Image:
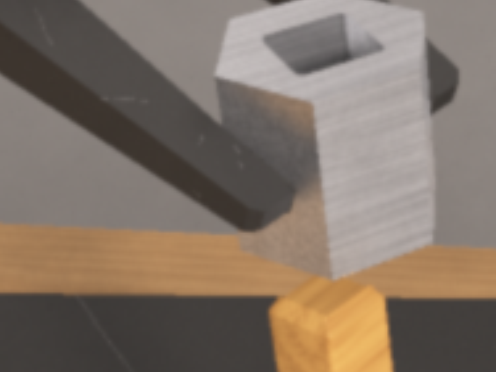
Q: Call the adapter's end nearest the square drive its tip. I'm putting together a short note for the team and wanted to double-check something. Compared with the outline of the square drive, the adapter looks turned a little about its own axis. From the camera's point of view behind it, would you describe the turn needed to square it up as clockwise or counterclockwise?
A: Counterclockwise
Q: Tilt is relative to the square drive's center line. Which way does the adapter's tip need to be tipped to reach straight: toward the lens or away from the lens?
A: Toward the lens, by 2.0°.
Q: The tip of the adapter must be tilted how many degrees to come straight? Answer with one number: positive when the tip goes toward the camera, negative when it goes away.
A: +2.0°
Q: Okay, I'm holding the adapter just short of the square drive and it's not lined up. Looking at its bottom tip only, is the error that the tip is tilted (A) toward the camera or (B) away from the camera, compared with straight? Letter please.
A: B
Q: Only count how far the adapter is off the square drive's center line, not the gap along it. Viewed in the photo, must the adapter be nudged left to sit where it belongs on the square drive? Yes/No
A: Yes
